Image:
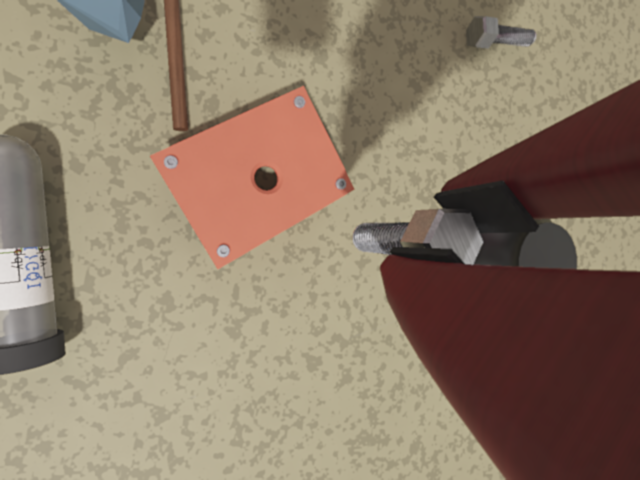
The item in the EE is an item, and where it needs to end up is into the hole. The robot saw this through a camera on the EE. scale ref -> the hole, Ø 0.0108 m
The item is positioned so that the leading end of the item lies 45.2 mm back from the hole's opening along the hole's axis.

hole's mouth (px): [267, 177]
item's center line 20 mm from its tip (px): [399, 239]
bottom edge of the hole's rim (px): [270, 190]
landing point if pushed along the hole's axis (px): [317, 236]
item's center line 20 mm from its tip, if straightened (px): [397, 237]
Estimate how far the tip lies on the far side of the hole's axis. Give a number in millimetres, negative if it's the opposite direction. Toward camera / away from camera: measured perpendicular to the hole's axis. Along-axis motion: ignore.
16.3
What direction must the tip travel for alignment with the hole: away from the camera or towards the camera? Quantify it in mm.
16.3 mm towards
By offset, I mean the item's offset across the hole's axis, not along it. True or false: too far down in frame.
True
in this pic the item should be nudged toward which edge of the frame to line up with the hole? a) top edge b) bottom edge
a
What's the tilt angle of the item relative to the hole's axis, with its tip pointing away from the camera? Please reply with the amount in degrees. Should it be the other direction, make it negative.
-2
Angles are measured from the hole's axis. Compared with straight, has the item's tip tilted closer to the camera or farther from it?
Closer to the camera.
